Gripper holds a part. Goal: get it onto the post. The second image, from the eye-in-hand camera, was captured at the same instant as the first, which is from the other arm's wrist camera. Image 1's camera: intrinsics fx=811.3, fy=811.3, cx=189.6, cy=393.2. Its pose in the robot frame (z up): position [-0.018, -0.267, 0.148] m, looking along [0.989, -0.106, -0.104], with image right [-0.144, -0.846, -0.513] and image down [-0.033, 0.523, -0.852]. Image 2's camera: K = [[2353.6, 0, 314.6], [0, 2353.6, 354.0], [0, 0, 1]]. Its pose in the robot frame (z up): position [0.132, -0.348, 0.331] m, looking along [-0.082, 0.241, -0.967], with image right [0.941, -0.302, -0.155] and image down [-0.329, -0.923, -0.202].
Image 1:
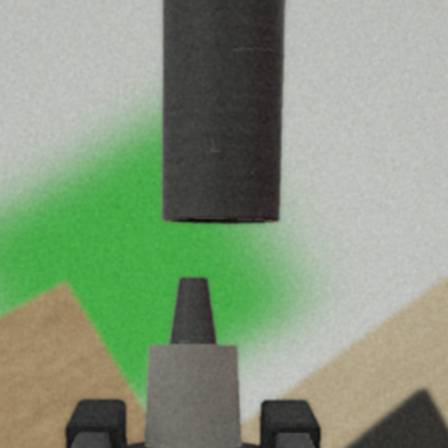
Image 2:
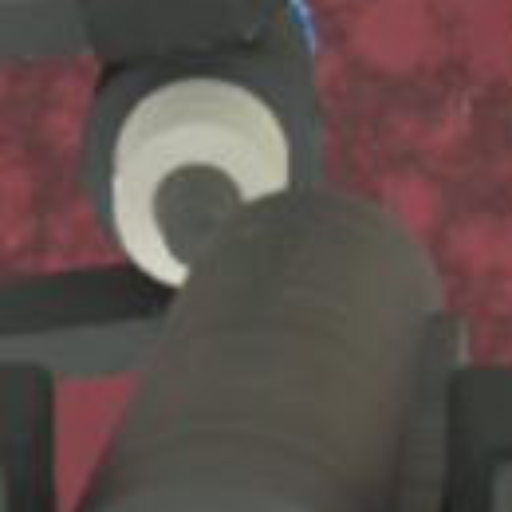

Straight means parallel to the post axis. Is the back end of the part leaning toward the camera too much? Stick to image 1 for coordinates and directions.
Yes
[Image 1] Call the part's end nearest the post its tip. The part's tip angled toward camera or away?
away
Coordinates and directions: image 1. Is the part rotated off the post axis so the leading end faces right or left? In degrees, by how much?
left, 1°
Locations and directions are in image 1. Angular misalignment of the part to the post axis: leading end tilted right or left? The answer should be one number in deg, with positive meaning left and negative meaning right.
1
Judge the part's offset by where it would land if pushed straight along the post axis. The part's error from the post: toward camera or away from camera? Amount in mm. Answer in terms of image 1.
Away from camera, 8.6 mm.
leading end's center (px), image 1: [220, 221]
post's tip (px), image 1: [193, 278]
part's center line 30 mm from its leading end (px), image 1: [223, 35]
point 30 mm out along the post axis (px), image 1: [193, 88]
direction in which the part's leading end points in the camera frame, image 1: [-0.01, 0.99, 0.16]
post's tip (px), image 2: [194, 240]
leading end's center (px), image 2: [313, 311]
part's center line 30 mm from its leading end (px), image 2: [269, 460]
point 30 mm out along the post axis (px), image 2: [184, 355]
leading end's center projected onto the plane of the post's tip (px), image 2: [309, 273]
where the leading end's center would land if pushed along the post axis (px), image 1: [220, 283]
